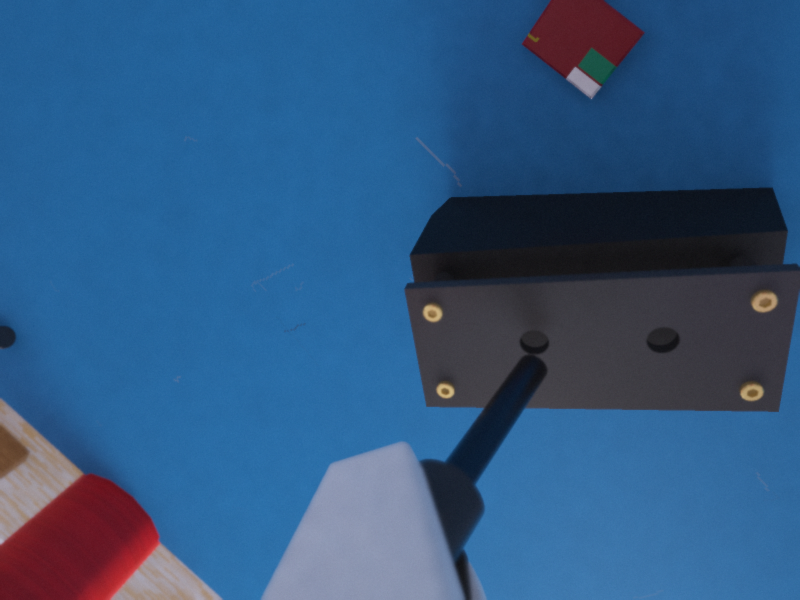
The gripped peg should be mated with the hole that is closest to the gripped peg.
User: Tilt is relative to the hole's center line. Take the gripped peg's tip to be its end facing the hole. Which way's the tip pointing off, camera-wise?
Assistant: Toward the camera.
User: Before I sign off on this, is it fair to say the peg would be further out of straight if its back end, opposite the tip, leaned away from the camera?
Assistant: Yes
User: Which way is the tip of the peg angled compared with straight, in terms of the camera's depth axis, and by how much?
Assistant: Toward the camera, 2°
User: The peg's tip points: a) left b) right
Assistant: b
